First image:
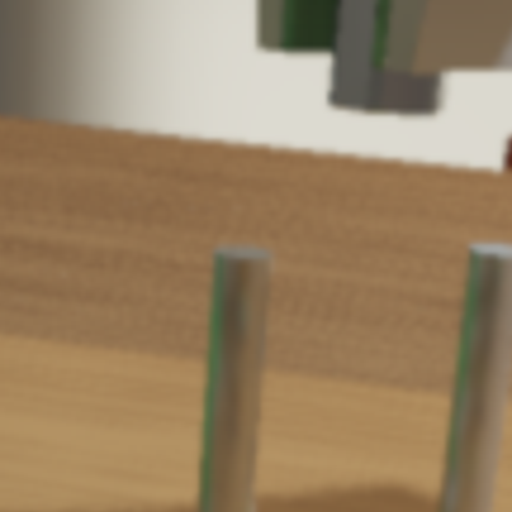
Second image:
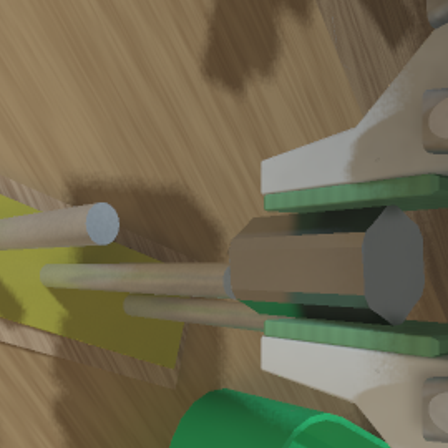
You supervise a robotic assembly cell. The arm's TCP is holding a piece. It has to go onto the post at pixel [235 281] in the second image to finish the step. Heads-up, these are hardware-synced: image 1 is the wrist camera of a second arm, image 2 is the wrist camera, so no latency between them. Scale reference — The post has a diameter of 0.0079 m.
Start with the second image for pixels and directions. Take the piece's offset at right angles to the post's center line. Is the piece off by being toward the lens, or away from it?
Toward the lens, 20.0 mm.
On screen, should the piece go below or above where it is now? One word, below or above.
below
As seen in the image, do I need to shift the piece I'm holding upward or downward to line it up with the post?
downward
